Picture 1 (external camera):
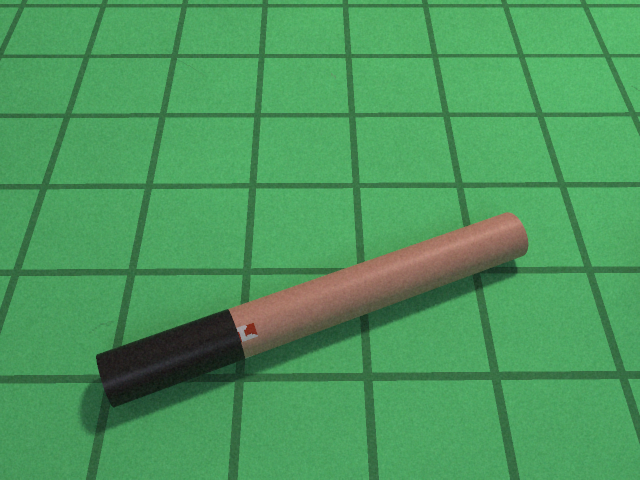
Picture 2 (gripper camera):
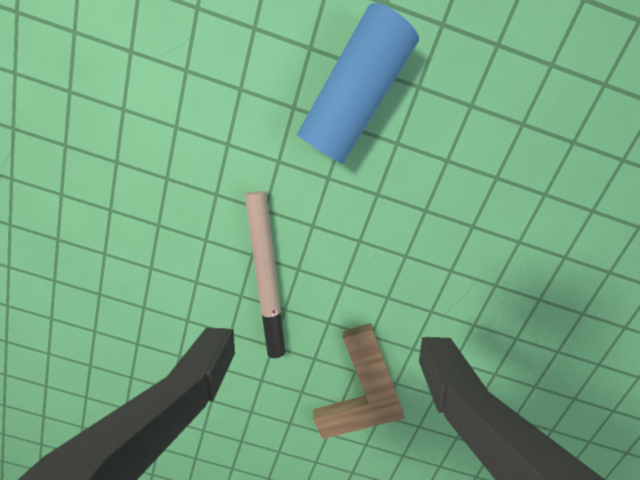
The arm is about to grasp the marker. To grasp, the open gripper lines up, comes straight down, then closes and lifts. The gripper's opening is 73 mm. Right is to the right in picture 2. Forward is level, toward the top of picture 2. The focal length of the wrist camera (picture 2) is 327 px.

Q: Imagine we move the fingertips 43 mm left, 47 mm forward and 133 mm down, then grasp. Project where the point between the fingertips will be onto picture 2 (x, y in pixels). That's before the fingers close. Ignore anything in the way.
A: [272, 181]

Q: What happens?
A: The fingers miss it, and close on air.

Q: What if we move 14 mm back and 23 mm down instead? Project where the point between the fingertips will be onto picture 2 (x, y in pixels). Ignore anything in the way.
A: [327, 341]

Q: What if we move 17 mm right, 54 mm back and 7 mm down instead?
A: [363, 437]

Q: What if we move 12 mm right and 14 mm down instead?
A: [354, 325]
